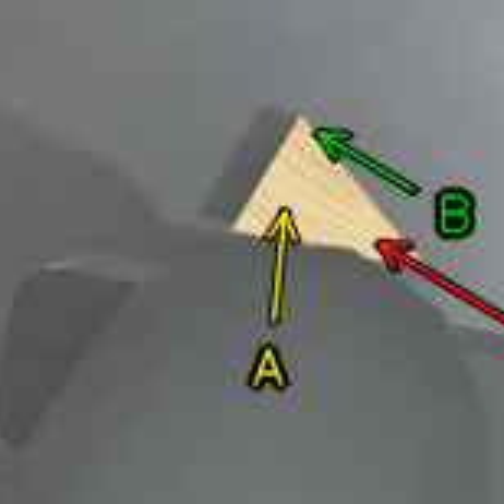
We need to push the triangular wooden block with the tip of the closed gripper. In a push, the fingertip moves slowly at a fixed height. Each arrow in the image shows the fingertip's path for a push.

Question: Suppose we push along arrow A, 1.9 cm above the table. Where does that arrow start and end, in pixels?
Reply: From [273, 321] to [284, 212]

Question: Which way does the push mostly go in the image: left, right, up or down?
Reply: up

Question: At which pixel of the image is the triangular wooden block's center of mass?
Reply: [321, 203]

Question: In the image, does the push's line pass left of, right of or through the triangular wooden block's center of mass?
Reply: Left of it

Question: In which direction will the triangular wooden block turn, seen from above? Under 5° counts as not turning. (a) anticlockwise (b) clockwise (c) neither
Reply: b
